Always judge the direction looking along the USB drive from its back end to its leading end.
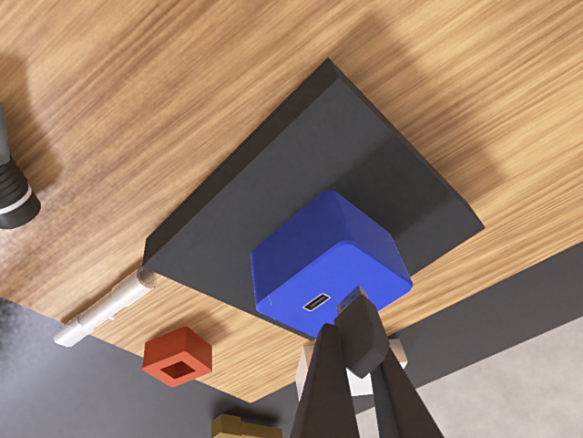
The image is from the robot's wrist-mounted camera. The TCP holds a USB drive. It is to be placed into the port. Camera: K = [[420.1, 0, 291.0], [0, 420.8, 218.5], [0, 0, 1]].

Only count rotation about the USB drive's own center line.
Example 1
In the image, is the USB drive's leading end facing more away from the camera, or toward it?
Away

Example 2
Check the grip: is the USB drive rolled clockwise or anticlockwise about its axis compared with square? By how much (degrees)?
Clockwise, 23°
